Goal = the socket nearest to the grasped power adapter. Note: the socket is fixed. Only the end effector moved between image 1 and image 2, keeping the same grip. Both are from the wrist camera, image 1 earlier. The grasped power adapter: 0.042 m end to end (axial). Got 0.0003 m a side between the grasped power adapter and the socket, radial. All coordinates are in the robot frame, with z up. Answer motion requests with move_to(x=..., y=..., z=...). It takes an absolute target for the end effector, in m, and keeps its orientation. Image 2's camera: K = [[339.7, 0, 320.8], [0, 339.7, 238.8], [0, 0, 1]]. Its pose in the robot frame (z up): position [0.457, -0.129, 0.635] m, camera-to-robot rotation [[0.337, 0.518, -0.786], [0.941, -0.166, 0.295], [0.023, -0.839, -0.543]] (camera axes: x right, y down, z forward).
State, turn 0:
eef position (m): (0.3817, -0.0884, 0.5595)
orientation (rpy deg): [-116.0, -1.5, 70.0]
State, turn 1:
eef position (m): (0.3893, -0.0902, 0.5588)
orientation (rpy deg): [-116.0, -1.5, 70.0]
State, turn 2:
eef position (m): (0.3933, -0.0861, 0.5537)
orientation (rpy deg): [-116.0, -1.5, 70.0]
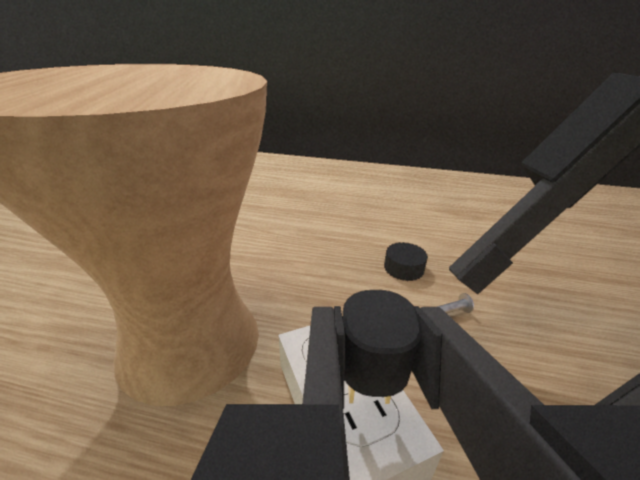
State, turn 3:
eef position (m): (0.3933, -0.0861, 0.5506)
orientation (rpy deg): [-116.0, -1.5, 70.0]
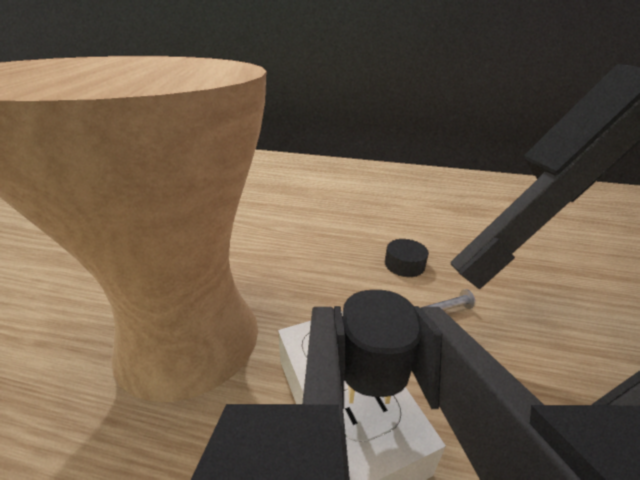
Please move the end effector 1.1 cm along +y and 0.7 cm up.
move_to(x=0.3933, y=-0.0751, z=0.5576)
